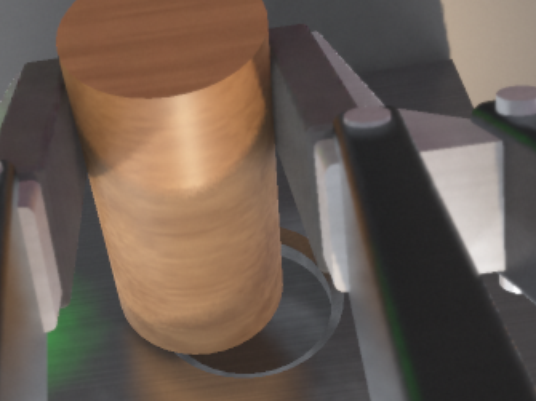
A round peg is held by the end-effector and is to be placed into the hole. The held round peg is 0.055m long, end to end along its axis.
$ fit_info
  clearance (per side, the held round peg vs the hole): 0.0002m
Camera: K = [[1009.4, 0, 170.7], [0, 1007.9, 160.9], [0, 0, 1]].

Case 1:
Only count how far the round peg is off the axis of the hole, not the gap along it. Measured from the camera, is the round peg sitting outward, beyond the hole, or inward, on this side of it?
Outward
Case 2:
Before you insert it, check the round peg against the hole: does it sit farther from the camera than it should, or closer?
Farther
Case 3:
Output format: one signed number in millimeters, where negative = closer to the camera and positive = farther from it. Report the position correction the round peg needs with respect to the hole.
-3
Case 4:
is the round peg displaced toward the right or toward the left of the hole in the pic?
toward the left
